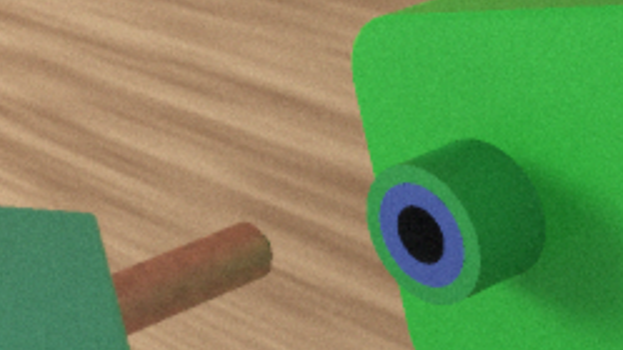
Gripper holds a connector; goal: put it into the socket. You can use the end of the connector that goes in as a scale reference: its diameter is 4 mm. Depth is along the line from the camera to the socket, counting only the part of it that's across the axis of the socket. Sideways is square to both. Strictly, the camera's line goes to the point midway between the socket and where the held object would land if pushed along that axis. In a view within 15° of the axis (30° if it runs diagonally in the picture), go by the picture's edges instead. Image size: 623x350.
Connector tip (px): (258, 246)
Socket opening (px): (420, 234)
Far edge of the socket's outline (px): (401, 242)
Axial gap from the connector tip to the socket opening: 15.2 mm
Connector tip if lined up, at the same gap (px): (273, 298)
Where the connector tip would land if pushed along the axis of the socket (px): (405, 186)
